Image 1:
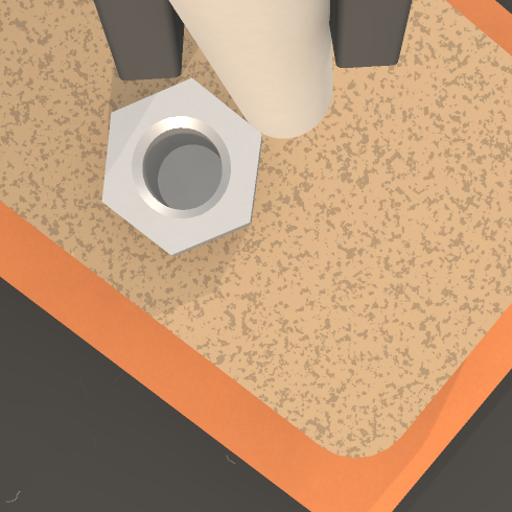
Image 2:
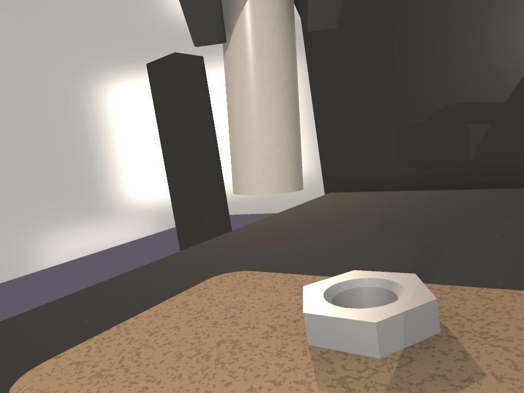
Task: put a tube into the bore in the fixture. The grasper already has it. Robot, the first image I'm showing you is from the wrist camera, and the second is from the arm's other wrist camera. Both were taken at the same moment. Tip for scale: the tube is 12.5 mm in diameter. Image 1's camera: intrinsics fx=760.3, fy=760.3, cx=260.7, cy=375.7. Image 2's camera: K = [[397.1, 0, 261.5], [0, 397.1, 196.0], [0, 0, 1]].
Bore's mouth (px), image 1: (181,167)
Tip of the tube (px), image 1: (284,88)
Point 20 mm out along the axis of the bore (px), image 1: (164,149)
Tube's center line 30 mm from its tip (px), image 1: (261,14)
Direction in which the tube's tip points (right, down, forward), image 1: [0.10, -0.15, 0.98]
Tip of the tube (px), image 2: (268,190)
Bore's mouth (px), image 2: (363,291)
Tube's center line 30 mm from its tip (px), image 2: (257,14)
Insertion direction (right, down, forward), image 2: [0.15, 0.98, 0.11]
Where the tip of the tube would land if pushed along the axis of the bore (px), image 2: (287,319)
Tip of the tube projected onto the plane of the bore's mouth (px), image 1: (281,122)
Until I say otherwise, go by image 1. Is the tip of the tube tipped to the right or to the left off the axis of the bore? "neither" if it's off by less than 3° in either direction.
Right
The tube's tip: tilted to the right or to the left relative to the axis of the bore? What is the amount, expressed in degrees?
Right, 5°
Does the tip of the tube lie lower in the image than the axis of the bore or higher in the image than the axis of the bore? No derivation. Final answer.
Higher
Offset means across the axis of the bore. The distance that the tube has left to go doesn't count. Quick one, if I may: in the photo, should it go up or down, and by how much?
Down, 7.0 mm
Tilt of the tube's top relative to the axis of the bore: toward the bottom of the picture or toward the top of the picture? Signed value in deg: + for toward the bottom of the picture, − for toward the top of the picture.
0
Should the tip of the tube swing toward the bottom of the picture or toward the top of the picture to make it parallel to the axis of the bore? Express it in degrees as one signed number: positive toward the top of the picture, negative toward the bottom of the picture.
0
